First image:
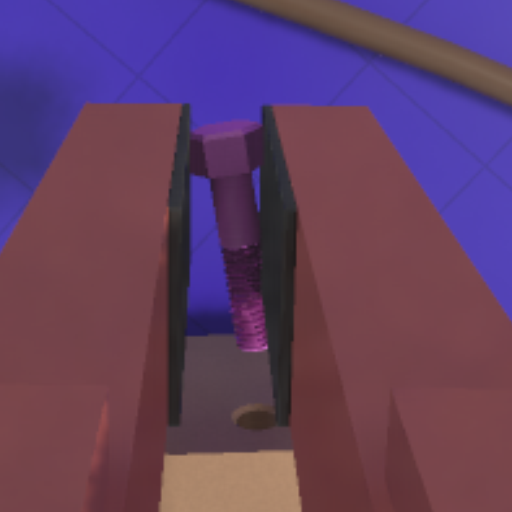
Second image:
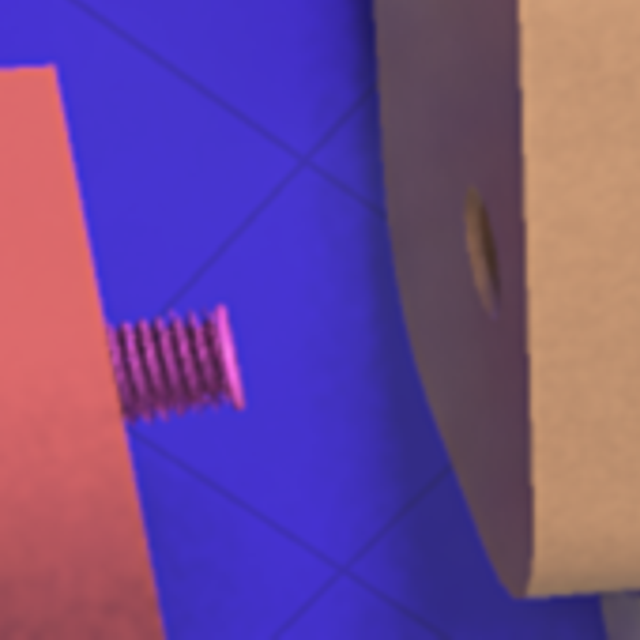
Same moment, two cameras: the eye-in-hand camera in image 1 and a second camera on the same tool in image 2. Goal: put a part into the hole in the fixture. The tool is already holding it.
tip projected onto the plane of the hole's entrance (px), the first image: (261, 446)
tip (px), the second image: (234, 356)
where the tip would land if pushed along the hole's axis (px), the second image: (522, 330)
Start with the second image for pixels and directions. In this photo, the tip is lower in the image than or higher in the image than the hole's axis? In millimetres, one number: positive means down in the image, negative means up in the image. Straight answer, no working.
4.6
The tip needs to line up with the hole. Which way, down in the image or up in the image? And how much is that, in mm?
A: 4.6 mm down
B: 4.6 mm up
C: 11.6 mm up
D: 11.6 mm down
B
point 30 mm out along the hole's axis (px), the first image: (250, 229)
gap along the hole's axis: 16.1 mm
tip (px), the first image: (257, 343)
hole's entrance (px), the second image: (482, 251)
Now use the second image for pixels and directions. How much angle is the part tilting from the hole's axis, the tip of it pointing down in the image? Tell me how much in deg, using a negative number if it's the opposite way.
-4
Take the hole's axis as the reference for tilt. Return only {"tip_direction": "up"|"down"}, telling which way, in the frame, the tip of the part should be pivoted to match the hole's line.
{"tip_direction": "down"}
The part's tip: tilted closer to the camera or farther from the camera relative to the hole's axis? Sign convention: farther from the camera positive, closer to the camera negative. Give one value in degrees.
-6
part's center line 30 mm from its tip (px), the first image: (223, 135)
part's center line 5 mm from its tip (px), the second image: (147, 370)
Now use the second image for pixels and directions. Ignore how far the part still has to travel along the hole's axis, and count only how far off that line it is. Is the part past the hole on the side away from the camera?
No
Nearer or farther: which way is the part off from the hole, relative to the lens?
Nearer
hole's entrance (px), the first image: (257, 416)
